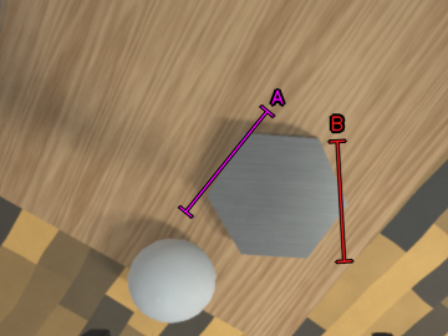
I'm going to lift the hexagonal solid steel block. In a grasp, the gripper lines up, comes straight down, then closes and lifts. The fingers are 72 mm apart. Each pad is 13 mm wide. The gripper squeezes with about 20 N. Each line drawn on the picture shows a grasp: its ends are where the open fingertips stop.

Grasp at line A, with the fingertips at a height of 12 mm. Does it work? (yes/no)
no
